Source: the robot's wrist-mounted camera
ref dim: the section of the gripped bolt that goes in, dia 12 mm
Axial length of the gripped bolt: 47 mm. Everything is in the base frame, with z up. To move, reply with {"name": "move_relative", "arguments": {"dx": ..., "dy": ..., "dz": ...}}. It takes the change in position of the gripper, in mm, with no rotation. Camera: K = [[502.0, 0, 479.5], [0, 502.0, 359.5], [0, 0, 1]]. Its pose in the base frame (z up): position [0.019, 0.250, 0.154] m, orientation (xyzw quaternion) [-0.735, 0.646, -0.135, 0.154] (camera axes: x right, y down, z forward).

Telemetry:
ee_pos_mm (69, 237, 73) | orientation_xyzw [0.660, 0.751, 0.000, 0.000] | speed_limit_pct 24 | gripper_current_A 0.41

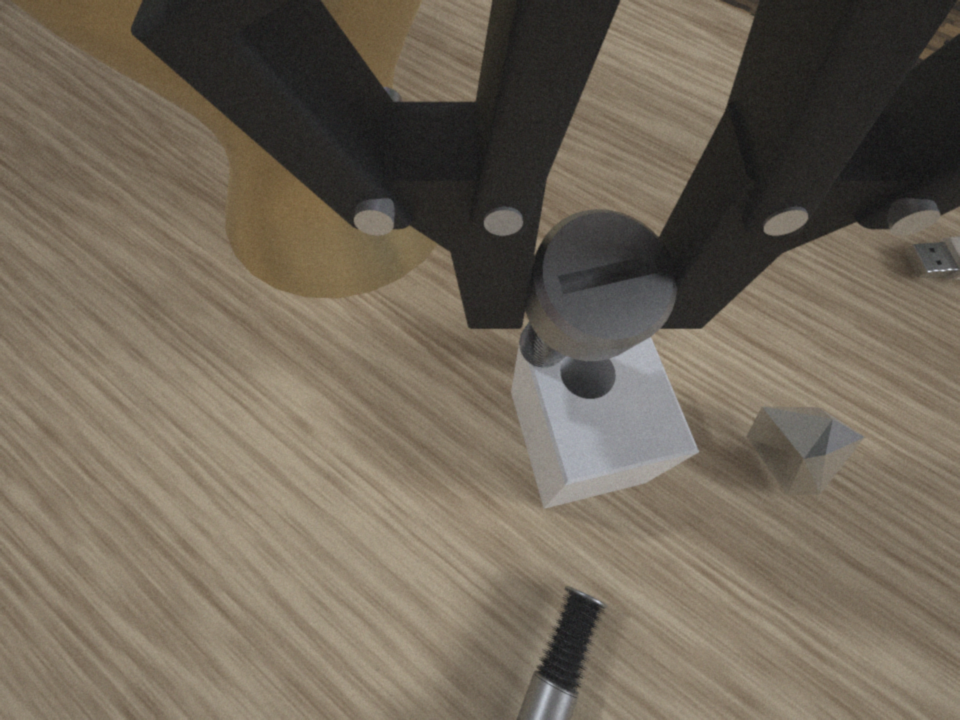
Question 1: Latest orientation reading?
[0.660, 0.751, 0.000, 0.000]

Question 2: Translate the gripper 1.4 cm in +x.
{"name": "move_relative", "arguments": {"dx": 14, "dy": 0, "dz": 0}}

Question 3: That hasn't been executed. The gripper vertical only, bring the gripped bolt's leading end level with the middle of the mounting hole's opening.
{"name": "move_relative", "arguments": {"dx": 0, "dy": 0, "dz": -3}}
